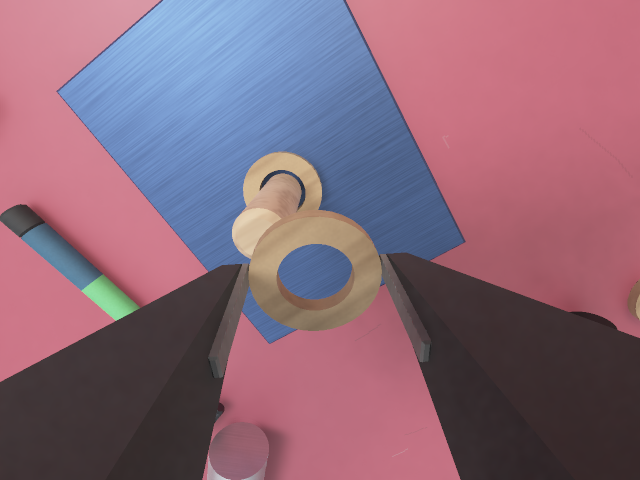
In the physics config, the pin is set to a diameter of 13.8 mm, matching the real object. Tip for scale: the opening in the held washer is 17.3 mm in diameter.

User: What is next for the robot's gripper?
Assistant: Tilt the held washer's back end 4° to the left and 3° toward the viewer, pivoting on its leading end. Move the held washer 14.6 mm to the left and 2.4 mm toward the viewer. Then guide it straight on.
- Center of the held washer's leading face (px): [315, 268]
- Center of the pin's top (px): [258, 238]
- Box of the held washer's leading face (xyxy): [251, 209, 377, 319]
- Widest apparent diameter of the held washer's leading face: 126 px
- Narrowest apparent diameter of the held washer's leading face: 109 px
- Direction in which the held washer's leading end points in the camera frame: [-0.05, -0.43, 0.90]
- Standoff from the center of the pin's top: 3.5 mm
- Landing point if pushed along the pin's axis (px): [315, 262]
